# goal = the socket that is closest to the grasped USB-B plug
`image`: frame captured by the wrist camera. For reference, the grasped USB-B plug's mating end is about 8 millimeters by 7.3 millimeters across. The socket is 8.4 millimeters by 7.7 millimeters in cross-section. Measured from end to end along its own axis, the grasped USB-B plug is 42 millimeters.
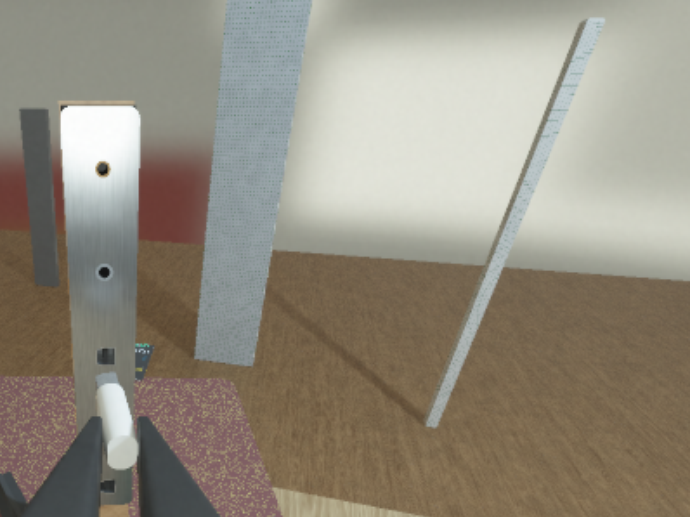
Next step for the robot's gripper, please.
Swing the grasped USB-B plug's rear end 4° left and 4° towards the camera, pivoting on its tip. Shift the grasped USB-B plug 1.0 mm right and 8.1 mm away from the camera. Then slide it straight in.
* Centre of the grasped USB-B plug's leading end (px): [105, 382]
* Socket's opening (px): [105, 356]
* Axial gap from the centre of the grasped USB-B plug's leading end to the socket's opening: 39.5 mm
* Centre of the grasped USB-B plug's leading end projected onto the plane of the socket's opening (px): [101, 339]
